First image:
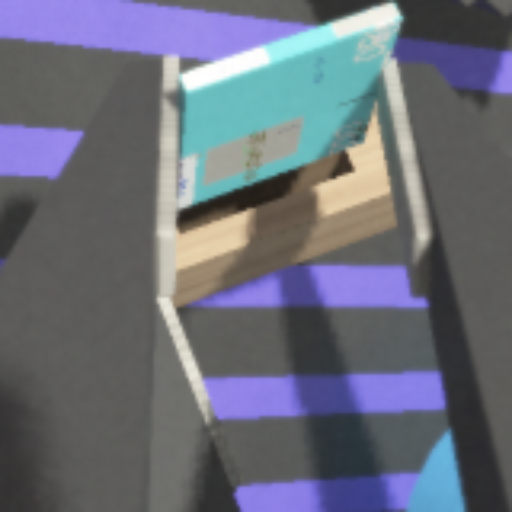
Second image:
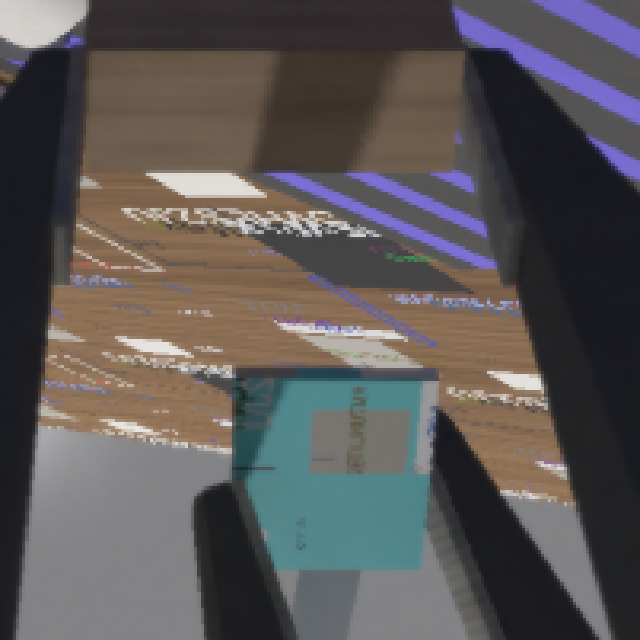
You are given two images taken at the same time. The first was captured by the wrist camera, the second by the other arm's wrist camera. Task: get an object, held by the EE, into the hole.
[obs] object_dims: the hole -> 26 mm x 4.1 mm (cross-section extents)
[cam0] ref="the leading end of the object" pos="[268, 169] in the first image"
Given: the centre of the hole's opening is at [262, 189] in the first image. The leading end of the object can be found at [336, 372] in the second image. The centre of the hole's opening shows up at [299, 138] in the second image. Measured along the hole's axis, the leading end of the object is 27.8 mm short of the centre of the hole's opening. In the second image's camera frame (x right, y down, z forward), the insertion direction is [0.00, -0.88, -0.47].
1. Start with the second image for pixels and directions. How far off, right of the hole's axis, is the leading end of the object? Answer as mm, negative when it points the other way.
5.5

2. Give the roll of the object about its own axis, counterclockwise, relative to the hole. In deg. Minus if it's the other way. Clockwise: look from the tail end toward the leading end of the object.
0.0

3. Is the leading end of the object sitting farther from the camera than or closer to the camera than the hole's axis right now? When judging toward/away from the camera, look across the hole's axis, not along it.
Closer

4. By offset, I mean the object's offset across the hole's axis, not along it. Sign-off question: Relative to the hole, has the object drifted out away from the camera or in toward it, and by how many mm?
In toward the camera, 7.2 mm

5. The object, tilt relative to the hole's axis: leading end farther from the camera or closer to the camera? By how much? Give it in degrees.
0.0 deg

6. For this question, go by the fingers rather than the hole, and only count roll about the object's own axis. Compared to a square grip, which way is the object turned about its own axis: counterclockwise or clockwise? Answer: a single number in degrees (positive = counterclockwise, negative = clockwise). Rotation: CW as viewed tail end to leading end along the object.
22.2
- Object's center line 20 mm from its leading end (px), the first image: [282, 96]
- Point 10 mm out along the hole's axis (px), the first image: [268, 160]
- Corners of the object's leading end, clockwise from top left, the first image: [170, 194], [356, 128], [363, 143], [177, 210]
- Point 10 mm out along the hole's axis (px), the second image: [296, 209]
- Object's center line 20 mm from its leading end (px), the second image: [328, 495]
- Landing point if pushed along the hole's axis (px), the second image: [347, 180]
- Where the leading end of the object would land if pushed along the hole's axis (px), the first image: [252, 251]
